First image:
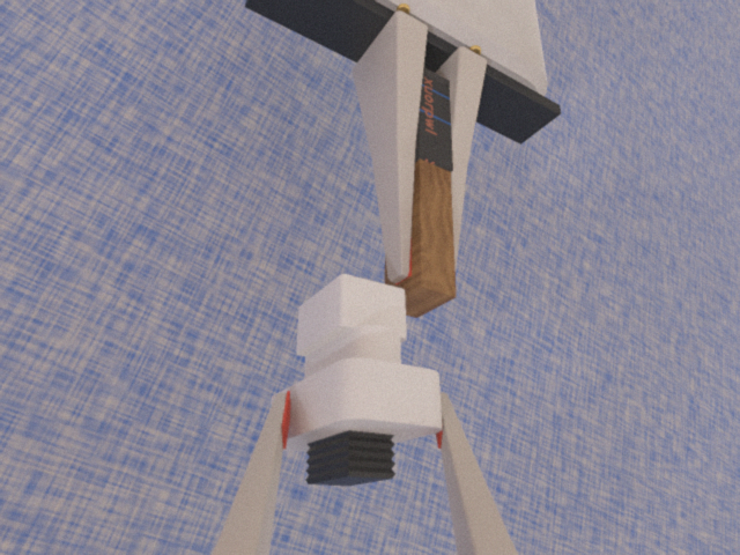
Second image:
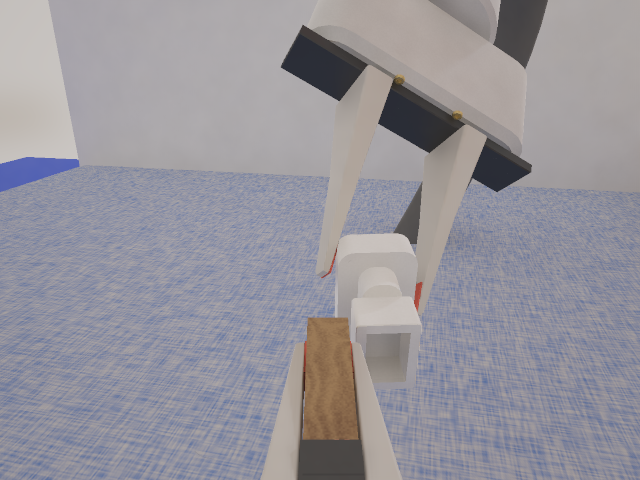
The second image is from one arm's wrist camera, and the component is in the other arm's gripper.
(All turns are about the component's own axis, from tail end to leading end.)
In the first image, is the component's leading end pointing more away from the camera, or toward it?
away
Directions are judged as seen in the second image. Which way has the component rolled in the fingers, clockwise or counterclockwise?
counterclockwise
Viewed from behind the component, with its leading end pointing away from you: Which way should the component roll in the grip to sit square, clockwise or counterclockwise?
counterclockwise
